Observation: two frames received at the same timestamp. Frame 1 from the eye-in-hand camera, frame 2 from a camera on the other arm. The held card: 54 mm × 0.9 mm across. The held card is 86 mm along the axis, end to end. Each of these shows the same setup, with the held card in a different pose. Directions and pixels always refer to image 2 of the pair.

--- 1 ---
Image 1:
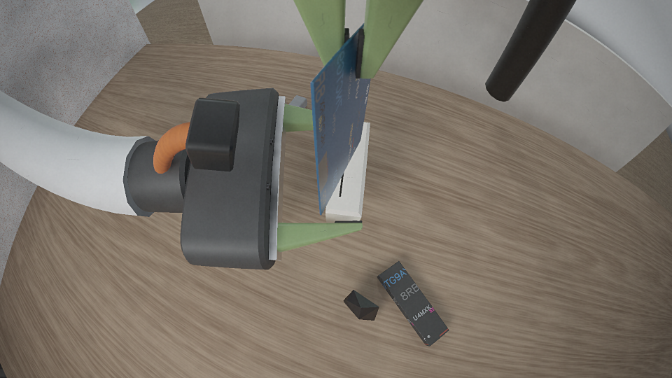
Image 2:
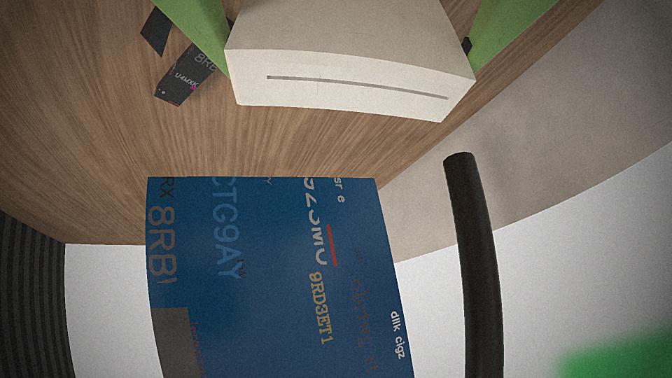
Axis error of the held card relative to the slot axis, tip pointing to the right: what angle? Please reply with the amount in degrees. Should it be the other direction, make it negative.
-10
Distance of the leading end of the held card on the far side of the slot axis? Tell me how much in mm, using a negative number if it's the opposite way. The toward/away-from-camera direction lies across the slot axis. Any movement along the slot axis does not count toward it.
-3
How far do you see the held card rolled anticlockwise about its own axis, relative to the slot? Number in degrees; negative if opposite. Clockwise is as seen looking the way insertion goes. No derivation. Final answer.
-18
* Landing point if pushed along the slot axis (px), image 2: (283, 77)

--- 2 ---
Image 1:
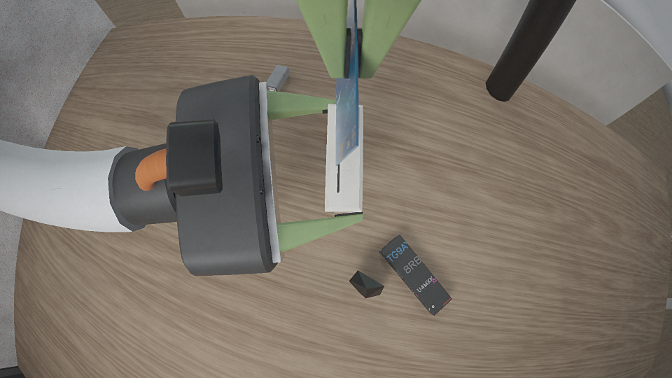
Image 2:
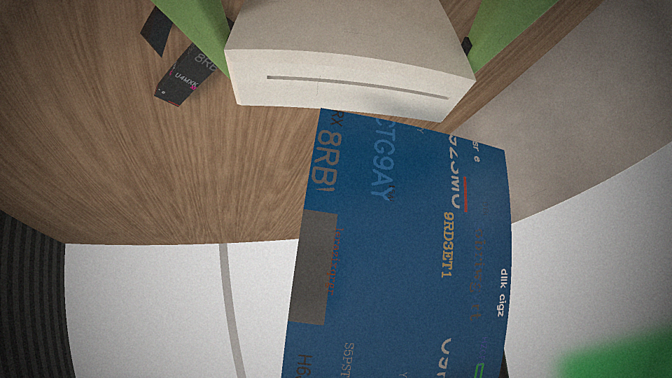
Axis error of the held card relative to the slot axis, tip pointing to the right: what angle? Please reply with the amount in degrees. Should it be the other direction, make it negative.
7
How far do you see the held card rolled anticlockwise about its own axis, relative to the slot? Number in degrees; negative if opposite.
1
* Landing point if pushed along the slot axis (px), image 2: (415, 86)
